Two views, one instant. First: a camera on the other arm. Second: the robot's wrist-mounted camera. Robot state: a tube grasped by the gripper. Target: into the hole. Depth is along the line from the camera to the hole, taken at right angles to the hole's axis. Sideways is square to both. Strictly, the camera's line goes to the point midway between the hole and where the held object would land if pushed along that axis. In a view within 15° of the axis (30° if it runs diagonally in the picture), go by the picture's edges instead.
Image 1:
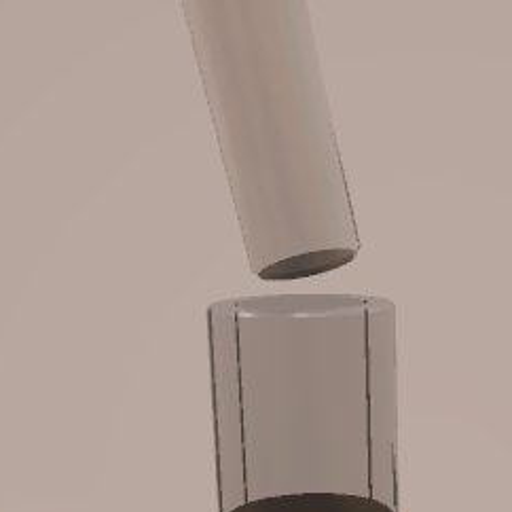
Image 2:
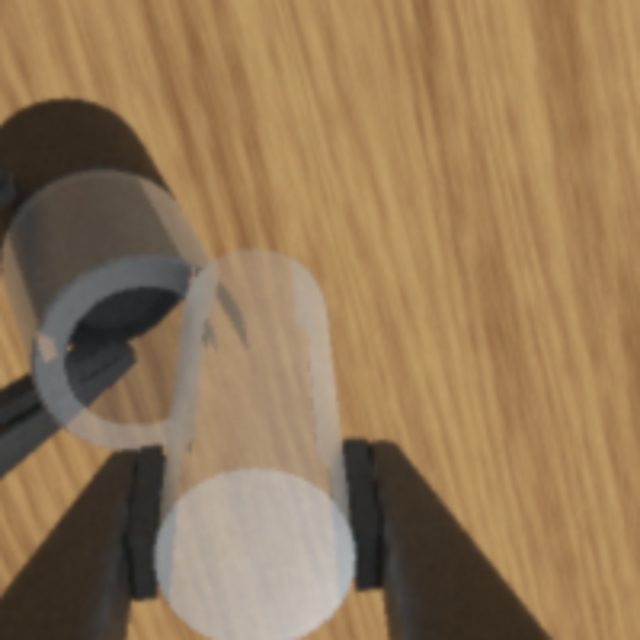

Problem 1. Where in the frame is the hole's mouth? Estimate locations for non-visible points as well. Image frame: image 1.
[301, 302]
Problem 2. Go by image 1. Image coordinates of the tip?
[307, 264]
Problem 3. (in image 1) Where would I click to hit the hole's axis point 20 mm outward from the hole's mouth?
[294, 114]
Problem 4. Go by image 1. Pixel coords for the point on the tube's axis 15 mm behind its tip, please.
[277, 137]
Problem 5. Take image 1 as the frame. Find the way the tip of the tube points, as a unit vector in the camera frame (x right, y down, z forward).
[0.19, 0.88, 0.43]
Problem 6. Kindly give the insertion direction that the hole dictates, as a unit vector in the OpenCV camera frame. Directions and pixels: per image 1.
[0.01, 0.96, 0.27]
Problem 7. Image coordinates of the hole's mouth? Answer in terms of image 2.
[141, 357]
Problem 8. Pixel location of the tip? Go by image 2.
[254, 314]
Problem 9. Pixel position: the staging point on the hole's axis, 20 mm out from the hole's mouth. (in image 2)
[183, 452]
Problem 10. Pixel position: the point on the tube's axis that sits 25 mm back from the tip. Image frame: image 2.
[254, 411]
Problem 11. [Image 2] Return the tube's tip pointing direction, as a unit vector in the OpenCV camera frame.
[-0.07, -0.36, 0.93]
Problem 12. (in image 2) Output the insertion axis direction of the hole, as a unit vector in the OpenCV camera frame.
[-0.30, -0.43, 0.85]
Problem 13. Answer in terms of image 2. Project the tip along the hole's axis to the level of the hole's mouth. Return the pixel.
[246, 300]
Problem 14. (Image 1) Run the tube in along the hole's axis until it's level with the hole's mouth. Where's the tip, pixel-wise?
[308, 292]
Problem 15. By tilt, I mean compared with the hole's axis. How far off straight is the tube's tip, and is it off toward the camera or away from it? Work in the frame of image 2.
10°, away from the camera
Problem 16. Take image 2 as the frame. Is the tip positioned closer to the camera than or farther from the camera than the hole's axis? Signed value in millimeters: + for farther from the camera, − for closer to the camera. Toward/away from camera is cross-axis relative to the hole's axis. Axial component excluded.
-0.4
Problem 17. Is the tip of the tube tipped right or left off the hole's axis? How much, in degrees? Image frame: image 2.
10° right
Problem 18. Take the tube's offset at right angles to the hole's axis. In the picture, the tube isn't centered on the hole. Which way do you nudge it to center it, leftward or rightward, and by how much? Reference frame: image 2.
Leftward, 11.4 mm
